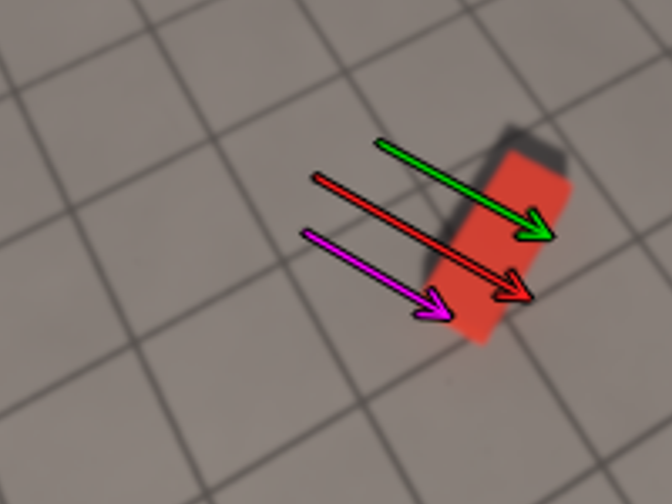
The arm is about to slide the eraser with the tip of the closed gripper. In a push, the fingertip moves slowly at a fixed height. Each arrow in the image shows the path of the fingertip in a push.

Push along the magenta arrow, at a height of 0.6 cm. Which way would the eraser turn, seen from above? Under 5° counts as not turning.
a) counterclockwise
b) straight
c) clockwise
a
